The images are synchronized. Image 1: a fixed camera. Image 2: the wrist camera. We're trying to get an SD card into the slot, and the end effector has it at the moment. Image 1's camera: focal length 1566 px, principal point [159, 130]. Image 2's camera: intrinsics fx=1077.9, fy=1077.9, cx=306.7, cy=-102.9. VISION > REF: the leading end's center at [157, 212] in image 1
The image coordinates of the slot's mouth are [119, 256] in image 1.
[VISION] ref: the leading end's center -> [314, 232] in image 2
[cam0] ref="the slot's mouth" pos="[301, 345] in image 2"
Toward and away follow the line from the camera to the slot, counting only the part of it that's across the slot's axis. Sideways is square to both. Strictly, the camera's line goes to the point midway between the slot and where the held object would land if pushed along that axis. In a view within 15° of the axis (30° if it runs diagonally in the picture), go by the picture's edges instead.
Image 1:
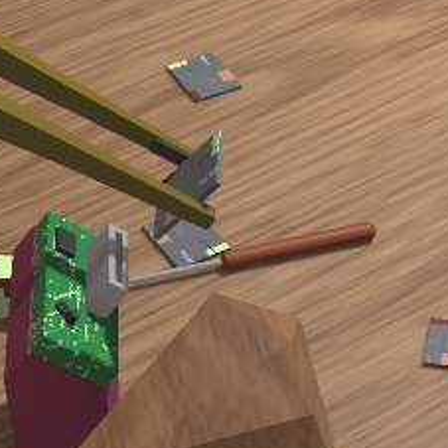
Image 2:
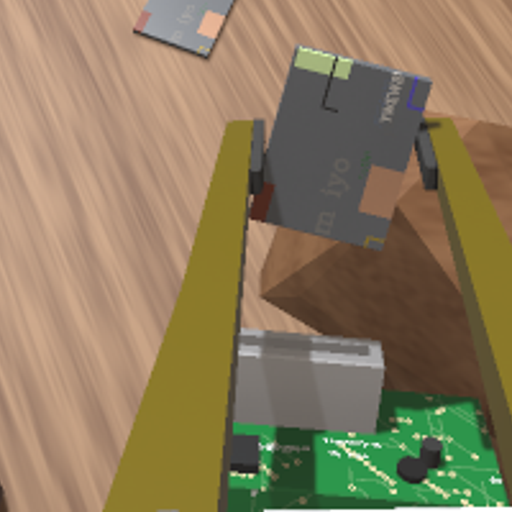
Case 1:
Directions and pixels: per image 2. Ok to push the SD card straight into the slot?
No. Swing the SD card's back end 8° left and 3° to the near side, pivoting on its leading end. Then slide it straight in.

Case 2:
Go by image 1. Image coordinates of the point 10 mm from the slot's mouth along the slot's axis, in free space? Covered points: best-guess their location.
[136, 236]

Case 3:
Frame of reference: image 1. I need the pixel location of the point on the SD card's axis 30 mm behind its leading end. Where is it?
[216, 160]

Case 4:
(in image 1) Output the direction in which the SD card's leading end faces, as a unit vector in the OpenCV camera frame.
[-0.60, 0.56, 0.57]

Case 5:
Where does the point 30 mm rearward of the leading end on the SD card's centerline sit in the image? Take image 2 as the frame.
[361, 73]

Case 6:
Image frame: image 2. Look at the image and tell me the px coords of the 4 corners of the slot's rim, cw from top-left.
[232, 333], [368, 346], [370, 356], [231, 343]

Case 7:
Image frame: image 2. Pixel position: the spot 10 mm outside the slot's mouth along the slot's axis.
[308, 294]

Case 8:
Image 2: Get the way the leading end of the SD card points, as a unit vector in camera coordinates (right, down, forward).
[-0.26, 0.95, 0.15]

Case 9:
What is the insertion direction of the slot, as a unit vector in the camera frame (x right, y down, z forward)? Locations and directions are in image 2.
[-0.13, 0.97, 0.20]

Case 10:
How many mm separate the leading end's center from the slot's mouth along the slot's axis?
22 mm

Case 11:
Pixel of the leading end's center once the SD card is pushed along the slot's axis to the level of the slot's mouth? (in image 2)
[299, 344]

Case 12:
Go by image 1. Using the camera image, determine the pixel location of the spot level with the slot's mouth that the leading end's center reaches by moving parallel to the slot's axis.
[118, 255]

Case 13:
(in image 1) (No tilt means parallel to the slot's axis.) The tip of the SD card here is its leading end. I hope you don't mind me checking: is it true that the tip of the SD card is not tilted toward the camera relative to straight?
Yes

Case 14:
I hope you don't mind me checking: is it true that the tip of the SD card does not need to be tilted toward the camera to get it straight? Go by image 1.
No
